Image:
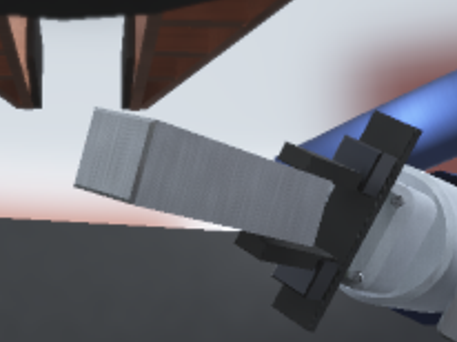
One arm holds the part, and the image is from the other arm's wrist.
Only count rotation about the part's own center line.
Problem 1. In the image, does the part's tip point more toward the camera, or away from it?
Toward
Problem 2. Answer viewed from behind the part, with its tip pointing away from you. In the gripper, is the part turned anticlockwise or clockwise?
Clockwise
